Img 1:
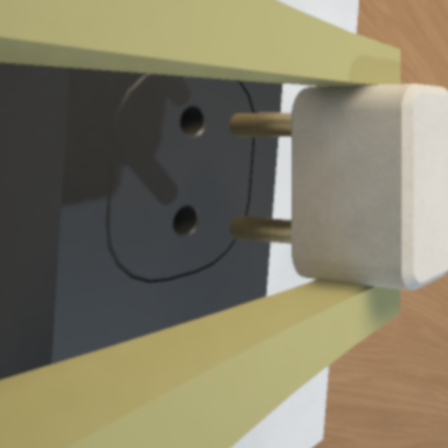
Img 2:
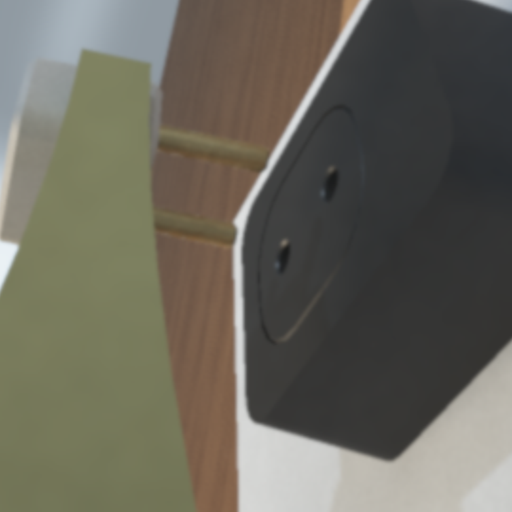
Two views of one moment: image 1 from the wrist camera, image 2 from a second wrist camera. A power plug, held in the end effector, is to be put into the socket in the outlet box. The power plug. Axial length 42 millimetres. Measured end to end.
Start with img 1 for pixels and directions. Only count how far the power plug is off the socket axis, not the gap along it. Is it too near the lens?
No
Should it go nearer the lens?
Yes
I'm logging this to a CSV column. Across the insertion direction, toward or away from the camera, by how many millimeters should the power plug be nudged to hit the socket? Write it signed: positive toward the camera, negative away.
1.5
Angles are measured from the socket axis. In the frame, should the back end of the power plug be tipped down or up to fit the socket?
down
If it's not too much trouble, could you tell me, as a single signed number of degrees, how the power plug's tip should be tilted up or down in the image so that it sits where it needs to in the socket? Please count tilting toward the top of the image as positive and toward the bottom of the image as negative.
+6°
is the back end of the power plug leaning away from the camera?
no
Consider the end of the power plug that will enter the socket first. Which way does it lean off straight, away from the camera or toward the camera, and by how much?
Away from the camera, 2°
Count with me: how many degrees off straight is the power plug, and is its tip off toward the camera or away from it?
2 degrees, away from the camera.
